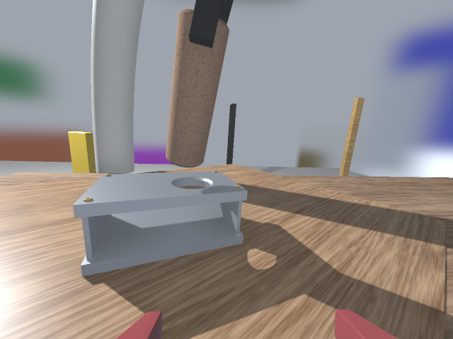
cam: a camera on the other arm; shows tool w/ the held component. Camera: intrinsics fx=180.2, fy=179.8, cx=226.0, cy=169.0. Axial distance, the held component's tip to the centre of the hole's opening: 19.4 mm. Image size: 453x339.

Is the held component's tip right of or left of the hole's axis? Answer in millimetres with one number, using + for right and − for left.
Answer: -6.6
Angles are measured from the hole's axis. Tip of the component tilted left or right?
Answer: Left
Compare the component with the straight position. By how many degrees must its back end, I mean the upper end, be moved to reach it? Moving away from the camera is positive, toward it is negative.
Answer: +16°
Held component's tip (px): (184, 159)
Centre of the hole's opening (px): (192, 182)
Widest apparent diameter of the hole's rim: 37 px
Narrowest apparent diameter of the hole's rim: 11 px
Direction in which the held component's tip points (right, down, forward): [-0.23, 0.86, 0.45]
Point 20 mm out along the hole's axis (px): (193, 159)
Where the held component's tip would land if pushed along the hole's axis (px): (184, 182)
